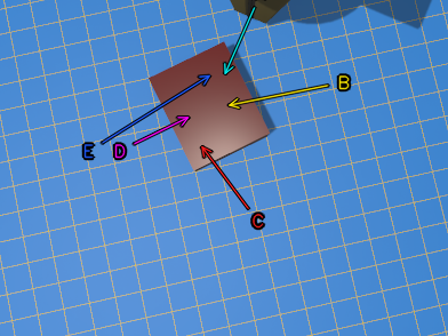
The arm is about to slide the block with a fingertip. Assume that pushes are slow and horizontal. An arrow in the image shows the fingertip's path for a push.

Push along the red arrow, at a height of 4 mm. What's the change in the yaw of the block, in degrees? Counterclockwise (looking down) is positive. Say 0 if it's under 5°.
-25
